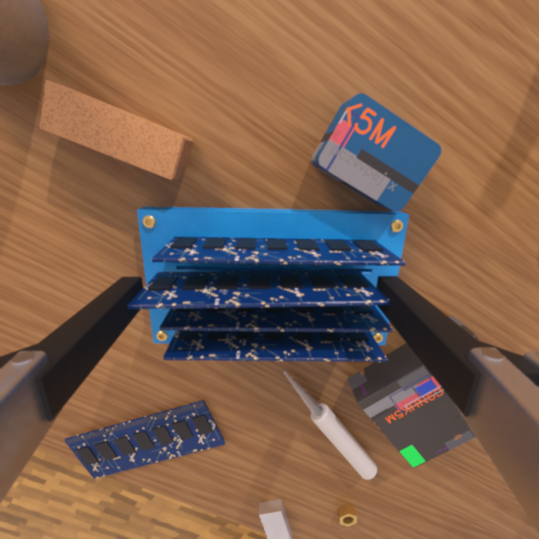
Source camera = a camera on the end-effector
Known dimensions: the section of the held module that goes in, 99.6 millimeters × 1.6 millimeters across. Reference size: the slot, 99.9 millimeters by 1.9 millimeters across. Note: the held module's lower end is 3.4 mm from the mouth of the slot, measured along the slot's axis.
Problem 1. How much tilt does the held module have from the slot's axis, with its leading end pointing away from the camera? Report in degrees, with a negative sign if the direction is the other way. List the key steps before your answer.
Leading end at (259,272)
30 mm back along its center line: (260,295)
If it were straight, that would be at (258,298)
The difference has a component of 2.1 px nearer to the camera
At about 2.23 px/mm, that's 2.1 / 2.23 = 0.9 mm
Its back end leans asin(0.9 / 30) = 2° that way, so its leading end points further from the camera
Final answer: +2
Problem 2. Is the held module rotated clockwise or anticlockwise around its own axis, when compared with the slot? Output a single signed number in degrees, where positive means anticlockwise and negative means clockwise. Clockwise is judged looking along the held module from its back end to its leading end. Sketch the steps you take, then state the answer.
Across its leading end, its midline runs from (163,273) to (352,271)
Matched to the slot, that would run from (163,271) to (351,272)
So it's rolled about 1° anticlockwise
Final answer: +1
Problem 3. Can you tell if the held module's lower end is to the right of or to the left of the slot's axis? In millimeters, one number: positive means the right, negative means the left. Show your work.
Leading end at (259,272), slot at (274,269)
Gap along the axis ≈ 3.4 mm
Pushed straight in, it lands at (259,269)
Its miss has a component of 15.7 px to the left
Scale that way ≈ 1.96 px/mm
Offset = 15.7 / 1.96 = 8.0 mm
Final answer: -8.0
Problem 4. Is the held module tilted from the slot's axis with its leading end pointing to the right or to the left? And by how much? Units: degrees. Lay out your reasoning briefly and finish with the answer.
Leading end at (259,272)
30 mm back along its center line: (260,295)
If it were straight, that would be at (258,298)
The difference has a component of 2.1 px to the right
At about 2.45 px/mm, that's 2.1 / 2.45 = 0.9 mm
Its back end leans asin(0.9 / 30) = 2° that way, so its leading end points to the left
Final answer: Left, 2°
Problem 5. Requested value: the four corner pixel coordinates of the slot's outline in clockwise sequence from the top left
(180,266), (367,269), (367,272), (181,270)
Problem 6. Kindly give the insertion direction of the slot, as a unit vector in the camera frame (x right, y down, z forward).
[-0.02, -0.35, 0.94]
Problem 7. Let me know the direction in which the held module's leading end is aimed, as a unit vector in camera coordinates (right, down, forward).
[-0.04, -0.31, 0.95]
